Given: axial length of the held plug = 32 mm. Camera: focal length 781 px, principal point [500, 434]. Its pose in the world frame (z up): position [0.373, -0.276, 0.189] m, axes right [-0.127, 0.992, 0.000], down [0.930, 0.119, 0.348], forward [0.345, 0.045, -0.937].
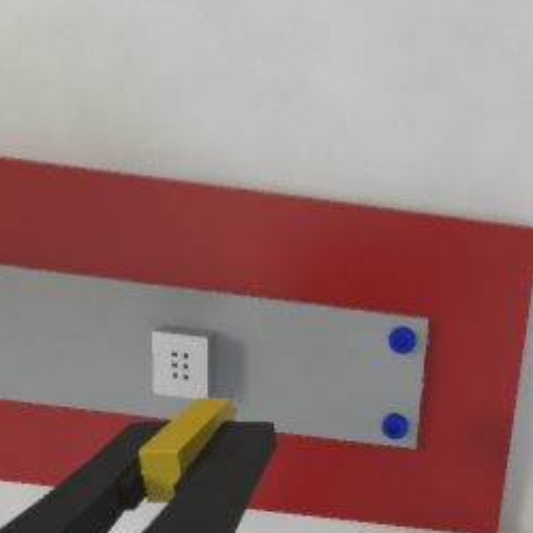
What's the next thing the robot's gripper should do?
Twist the held plug 7° clockwise, as seen from its back end. Shift the held plug 22.5 mm left and 1.1 mm toward the bottom of the picture. Then push it straight in.
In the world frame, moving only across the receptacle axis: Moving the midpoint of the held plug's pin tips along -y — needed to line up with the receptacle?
Yes
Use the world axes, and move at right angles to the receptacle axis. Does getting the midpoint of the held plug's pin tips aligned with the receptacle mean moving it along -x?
No
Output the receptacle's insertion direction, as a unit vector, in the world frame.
[0.00, 0.00, -1.00]
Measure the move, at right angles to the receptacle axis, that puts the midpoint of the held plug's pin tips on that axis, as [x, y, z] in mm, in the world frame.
[3.9, -22.2, 0.0]
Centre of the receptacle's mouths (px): [180, 366]
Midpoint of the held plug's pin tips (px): [228, 409]
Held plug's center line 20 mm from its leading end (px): [190, 449]
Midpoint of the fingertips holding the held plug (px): [207, 431]
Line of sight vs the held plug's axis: 26°
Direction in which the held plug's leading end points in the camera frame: [-0.02, -0.35, 0.94]
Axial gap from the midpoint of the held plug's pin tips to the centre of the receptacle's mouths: 34.7 mm
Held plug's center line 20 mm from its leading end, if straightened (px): [188, 448]
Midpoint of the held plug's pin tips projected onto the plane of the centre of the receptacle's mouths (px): [277, 361]
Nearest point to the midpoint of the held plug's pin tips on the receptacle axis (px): [109, 415]
